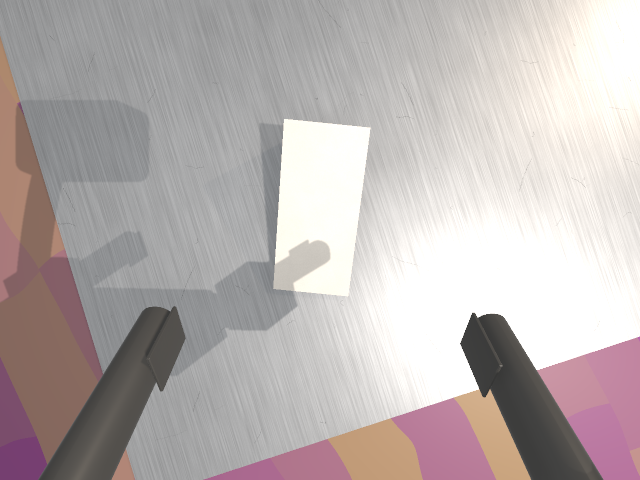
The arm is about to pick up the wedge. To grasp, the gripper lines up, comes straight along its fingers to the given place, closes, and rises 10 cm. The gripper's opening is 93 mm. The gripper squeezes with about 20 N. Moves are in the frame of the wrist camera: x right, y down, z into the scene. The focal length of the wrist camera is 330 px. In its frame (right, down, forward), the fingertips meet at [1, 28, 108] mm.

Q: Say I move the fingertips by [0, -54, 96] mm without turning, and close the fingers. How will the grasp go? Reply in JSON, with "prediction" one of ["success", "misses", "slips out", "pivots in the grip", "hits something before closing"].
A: {"prediction": "success"}

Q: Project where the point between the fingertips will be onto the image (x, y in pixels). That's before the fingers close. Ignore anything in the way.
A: [321, 197]

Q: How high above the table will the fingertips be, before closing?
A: 10 mm
